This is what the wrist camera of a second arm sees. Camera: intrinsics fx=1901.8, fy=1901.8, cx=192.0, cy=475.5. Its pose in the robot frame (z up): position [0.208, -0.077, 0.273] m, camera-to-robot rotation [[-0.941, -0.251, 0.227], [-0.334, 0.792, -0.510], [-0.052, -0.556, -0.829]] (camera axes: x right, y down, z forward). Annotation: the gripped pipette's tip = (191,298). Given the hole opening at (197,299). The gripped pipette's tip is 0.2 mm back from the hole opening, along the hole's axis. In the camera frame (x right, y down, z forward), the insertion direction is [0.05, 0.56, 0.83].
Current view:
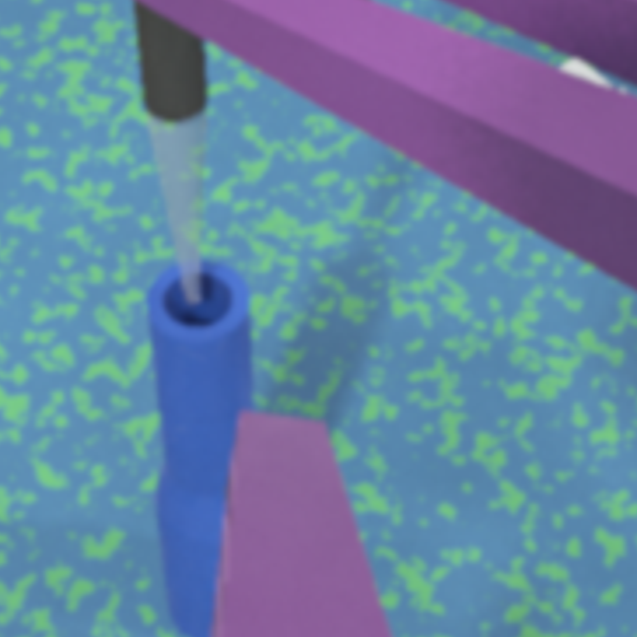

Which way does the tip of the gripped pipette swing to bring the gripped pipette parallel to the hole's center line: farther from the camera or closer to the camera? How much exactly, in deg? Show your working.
If it were straight, the gripped pipette would be seen about 39° from end-on
It's seen about 39° from end-on
Its back end leans 39 - 39 = 0°
Answer: 0°

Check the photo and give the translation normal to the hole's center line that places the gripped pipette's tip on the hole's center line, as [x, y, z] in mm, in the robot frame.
[-0.8, -0.2, 0.0]

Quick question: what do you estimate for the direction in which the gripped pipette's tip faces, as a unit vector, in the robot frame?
[0.00, 0.00, -1.00]

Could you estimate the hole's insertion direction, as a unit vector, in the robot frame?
[0.00, 0.00, -1.00]
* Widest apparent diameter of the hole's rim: 71 px
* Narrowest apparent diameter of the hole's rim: 55 px
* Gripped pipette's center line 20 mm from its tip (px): (183,195)
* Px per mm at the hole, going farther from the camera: 5.9
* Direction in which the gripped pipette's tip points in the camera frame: [0.05, 0.55, 0.83]
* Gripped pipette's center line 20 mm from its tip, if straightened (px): (183,195)
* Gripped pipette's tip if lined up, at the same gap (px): (197,299)
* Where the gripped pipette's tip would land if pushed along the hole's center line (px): (191,299)
